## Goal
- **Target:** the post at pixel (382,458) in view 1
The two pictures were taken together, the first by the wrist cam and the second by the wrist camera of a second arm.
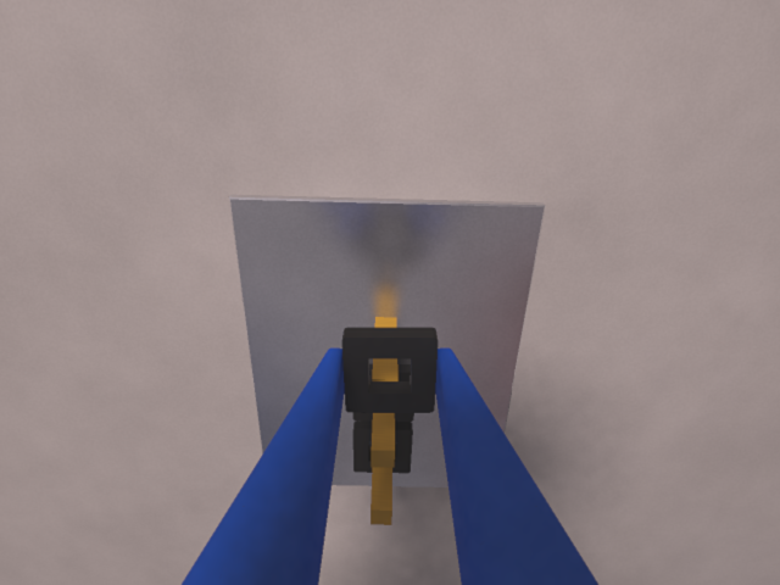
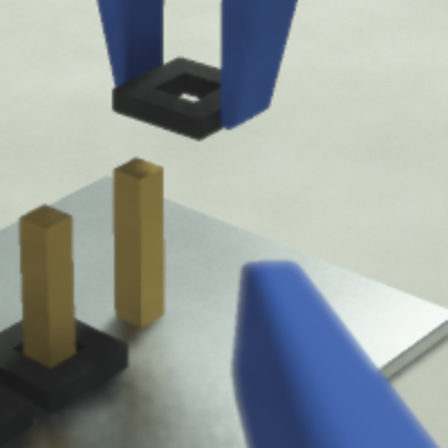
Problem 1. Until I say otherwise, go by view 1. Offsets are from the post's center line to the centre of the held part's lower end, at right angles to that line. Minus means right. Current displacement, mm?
-1.7 mm
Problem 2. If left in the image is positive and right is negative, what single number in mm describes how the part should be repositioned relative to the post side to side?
+1.7 mm
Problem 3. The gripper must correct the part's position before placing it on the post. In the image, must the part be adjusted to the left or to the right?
To the left
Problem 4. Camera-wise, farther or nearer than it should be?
Nearer
